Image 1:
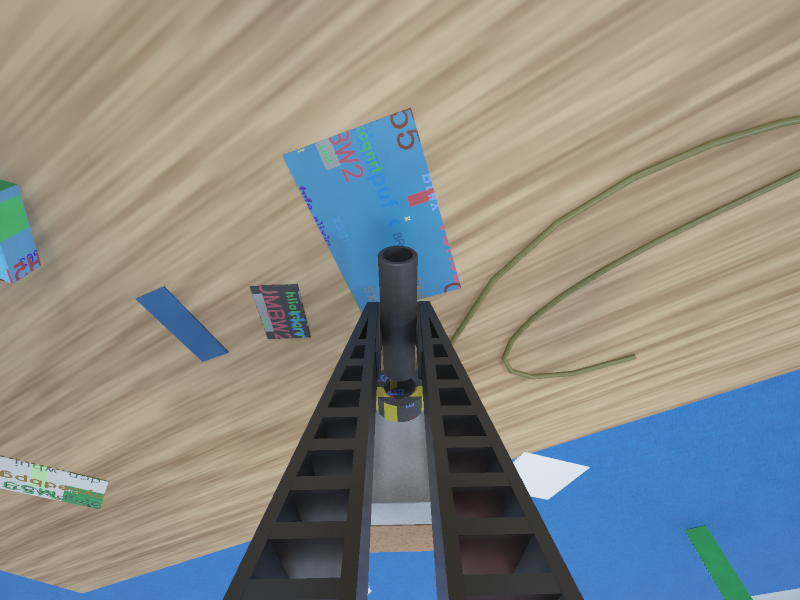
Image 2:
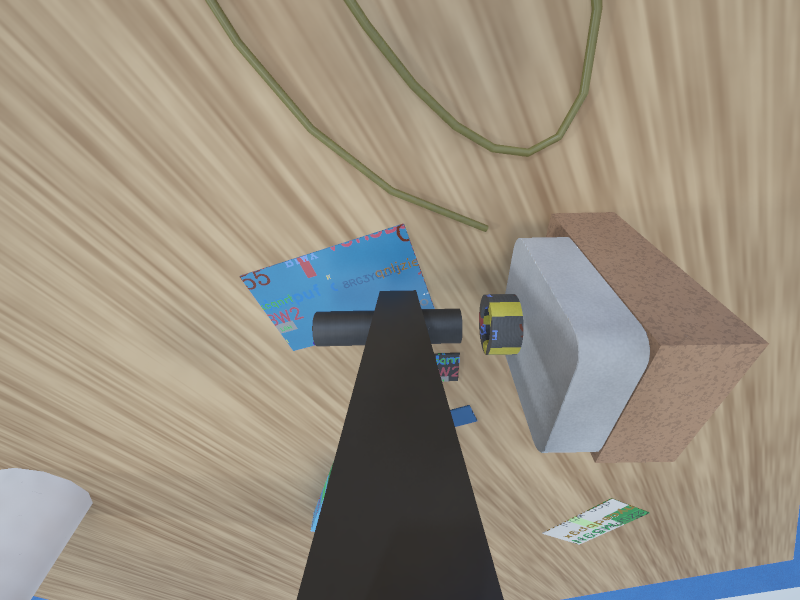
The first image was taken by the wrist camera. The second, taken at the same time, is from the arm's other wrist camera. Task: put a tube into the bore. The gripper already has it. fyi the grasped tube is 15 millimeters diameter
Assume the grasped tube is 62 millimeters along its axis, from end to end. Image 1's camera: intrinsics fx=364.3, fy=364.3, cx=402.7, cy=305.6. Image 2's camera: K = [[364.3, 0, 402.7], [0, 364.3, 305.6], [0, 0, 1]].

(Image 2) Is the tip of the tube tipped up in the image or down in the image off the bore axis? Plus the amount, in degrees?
0°
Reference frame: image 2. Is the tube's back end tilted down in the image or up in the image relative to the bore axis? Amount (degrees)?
0°
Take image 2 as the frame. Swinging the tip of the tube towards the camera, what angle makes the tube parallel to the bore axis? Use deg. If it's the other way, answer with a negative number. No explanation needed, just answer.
1
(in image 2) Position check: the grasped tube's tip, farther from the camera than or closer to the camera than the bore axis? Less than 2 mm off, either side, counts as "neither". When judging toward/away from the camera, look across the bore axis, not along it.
neither
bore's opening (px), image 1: (399,384)
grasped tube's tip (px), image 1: (399,369)
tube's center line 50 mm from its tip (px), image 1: (398,280)
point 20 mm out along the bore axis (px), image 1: (399,355)
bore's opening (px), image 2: (485,324)
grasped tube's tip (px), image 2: (459,325)
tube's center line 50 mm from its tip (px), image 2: (343,328)
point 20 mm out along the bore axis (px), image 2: (438,325)
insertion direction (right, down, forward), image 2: [1.00, -0.02, 0.00]
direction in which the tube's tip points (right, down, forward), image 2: [1.00, -0.02, 0.01]
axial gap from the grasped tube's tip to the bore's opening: 11.0 mm
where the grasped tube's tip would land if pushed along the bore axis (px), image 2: (485,325)
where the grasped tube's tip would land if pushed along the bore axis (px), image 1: (399,385)
